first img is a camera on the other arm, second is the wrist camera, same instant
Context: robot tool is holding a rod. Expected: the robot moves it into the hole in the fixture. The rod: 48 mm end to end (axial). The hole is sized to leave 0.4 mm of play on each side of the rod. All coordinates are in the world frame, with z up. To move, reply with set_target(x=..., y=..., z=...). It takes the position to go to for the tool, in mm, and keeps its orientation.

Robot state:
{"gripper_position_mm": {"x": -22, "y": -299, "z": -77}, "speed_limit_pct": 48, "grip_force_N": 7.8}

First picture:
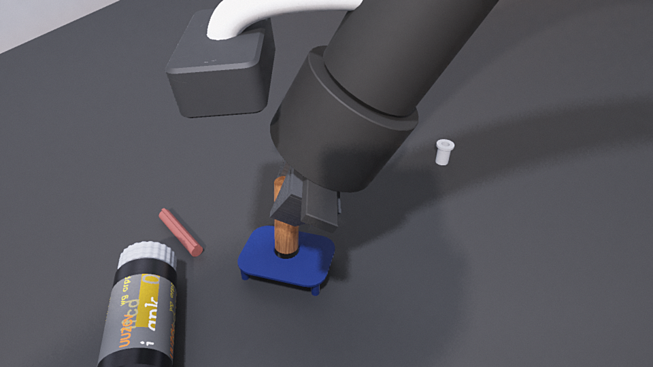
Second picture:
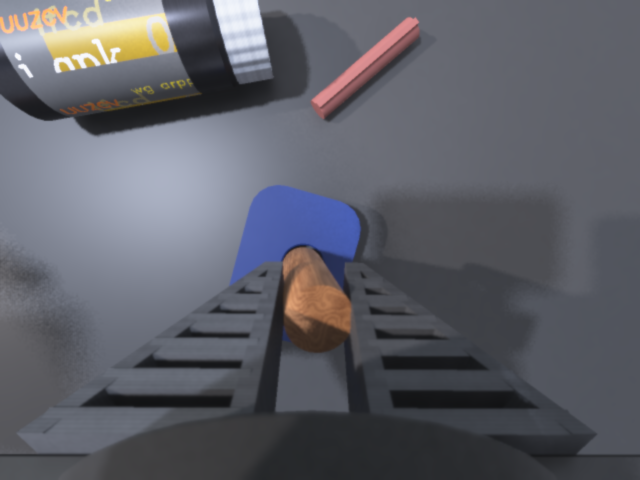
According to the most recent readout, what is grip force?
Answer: 7.8 N

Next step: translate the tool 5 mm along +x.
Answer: set_target(x=-17, y=-299, z=-77)
